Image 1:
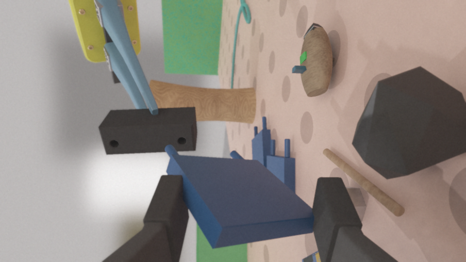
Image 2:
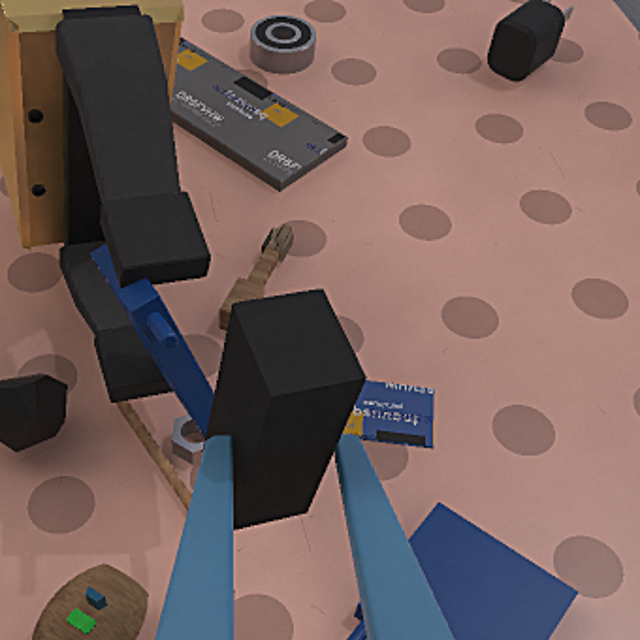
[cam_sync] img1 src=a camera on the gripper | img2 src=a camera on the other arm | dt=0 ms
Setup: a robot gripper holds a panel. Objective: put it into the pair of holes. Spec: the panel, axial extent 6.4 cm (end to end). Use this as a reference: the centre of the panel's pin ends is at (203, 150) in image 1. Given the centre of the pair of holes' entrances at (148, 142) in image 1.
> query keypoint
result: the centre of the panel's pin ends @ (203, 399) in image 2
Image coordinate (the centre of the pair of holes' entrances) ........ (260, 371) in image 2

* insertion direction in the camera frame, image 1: [-0.06, -0.50, 0.86]
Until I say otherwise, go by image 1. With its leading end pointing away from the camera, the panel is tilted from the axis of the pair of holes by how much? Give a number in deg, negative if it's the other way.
+9
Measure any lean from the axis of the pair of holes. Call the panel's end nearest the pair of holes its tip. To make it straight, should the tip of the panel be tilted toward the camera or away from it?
The tip should be tilted 9° toward the camera.
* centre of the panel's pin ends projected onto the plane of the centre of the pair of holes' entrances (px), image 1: (204, 134)
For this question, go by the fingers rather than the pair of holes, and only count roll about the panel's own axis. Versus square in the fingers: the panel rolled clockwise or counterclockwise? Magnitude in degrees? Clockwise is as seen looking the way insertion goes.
clockwise, 24°
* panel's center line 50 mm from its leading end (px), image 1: (253, 207)
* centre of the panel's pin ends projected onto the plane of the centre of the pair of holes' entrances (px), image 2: (223, 453)
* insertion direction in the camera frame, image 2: [0.31, 0.83, -0.47]
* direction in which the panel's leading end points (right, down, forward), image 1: [-0.50, -0.42, 0.76]
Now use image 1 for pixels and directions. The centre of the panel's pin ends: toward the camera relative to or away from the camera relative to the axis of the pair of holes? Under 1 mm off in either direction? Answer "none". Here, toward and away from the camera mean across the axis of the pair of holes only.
toward
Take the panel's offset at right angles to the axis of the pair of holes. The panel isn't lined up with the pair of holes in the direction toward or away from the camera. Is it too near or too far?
Too near
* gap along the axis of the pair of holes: 17.9 mm
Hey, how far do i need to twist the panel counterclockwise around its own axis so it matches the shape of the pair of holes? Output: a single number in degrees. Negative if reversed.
+24
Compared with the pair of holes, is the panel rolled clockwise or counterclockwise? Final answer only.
clockwise
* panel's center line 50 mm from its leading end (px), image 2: (152, 328)
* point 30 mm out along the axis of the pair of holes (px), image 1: (136, 173)
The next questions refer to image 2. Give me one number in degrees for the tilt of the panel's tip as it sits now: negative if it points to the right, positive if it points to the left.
-9°
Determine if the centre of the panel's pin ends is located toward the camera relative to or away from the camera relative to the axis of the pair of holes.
away
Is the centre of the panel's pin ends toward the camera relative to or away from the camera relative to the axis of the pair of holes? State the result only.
away
